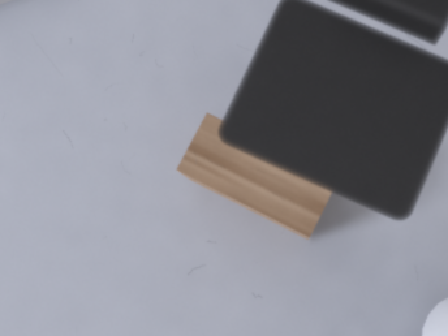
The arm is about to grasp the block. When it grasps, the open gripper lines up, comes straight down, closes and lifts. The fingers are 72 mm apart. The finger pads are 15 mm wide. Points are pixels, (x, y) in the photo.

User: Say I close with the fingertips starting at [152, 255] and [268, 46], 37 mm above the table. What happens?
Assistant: The fingers miss it, and close on air.
